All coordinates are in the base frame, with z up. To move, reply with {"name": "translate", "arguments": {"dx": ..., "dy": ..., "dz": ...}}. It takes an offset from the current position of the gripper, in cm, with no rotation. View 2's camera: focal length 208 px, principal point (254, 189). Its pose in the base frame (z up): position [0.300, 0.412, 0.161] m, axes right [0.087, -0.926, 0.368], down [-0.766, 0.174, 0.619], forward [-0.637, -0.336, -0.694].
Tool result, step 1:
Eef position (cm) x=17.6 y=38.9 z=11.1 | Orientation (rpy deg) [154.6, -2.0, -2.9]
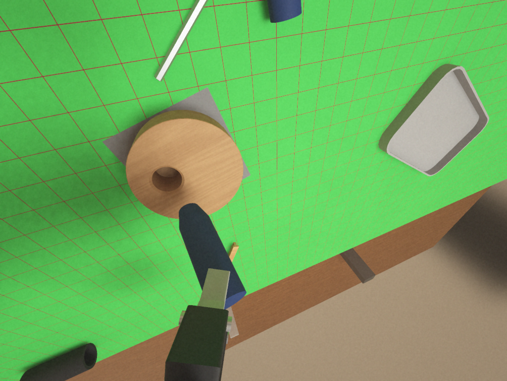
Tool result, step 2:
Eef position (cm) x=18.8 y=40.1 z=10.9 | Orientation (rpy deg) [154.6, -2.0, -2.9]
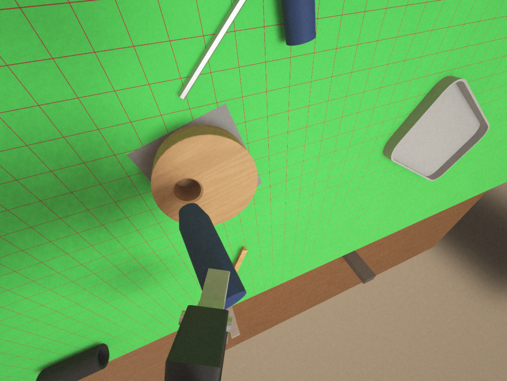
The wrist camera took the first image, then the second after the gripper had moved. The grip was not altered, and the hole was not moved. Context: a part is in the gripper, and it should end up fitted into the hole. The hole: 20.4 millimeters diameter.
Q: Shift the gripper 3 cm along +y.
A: {"name": "translate", "arguments": {"dx": 0.0, "dy": 3.0, "dz": 0.0}}

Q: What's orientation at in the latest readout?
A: [154.6, -2.0, -2.9]
